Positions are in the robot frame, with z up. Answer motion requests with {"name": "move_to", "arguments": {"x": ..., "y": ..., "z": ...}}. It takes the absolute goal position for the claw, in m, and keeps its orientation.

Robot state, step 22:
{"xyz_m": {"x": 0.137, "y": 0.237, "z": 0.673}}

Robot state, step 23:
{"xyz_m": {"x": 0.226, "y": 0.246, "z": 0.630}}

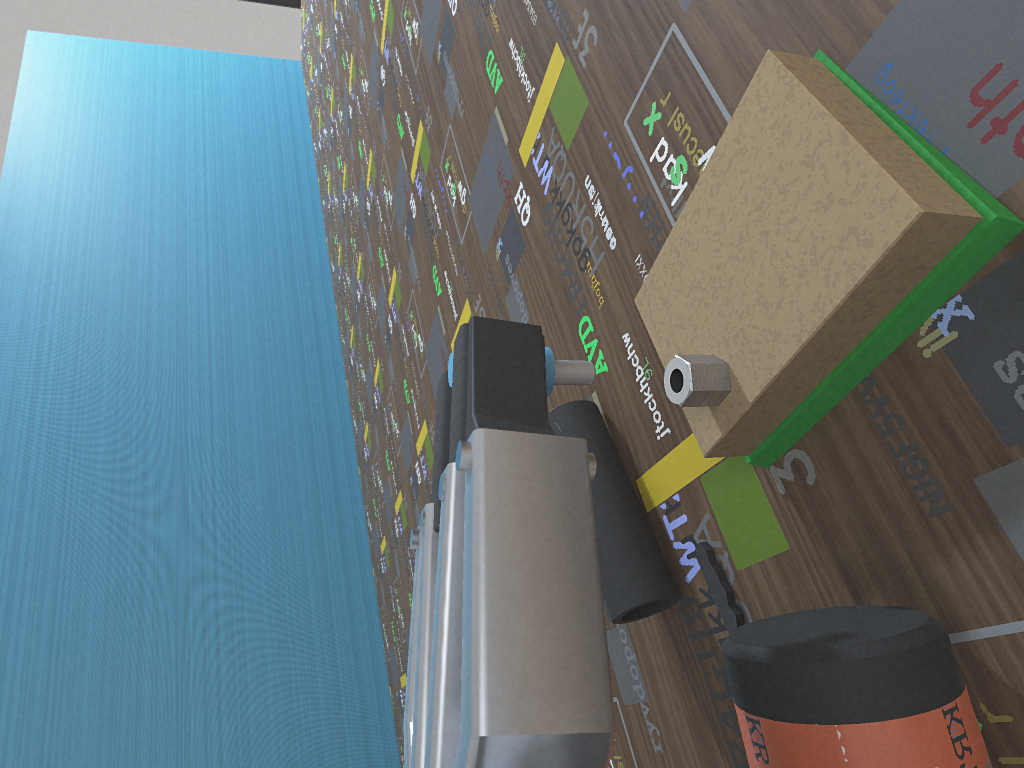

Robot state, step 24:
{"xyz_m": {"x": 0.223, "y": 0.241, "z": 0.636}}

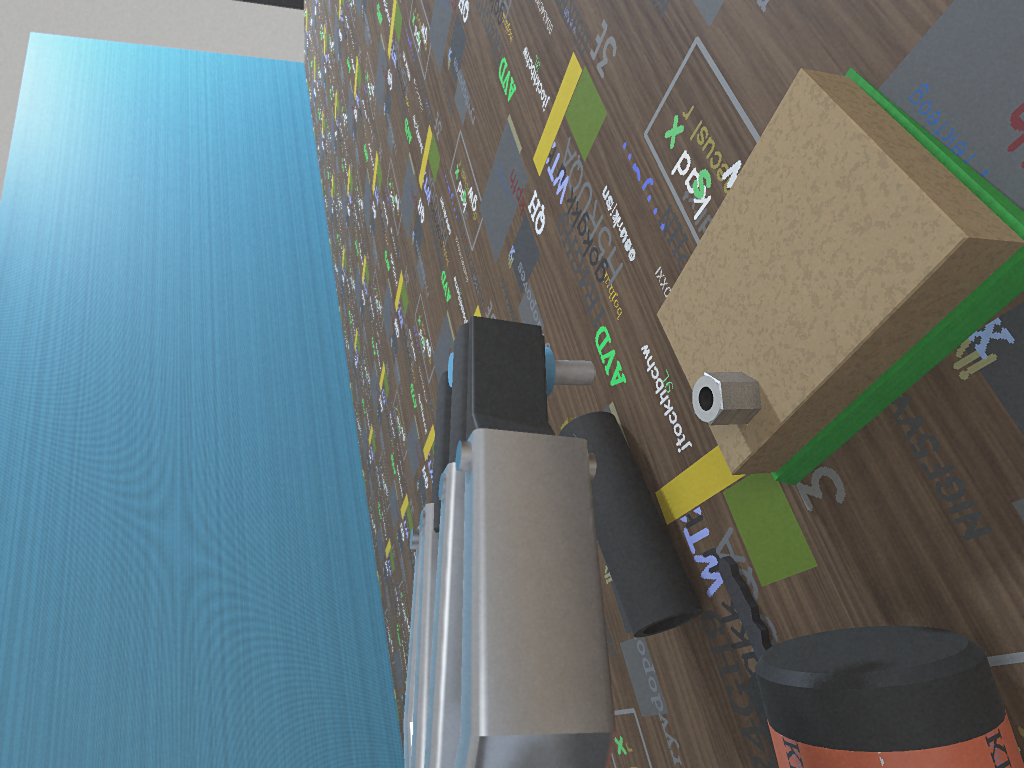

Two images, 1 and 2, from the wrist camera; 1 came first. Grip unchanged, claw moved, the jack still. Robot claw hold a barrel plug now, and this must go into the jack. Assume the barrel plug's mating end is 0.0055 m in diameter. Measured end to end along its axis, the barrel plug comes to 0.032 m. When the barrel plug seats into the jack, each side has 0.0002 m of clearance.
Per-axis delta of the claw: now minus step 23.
{"x": -0.003, "y": -0.005, "z": 0.006}
